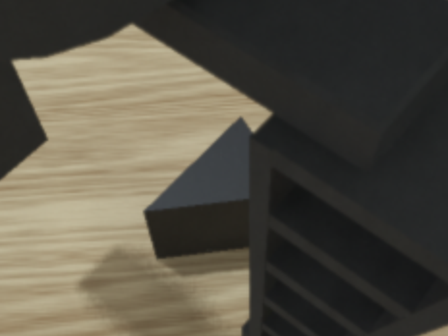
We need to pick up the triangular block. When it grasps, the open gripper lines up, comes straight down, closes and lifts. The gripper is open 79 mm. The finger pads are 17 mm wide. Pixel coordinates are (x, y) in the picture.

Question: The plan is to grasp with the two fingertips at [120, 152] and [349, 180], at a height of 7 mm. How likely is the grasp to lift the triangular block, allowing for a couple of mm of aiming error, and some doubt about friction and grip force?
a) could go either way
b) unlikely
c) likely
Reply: a
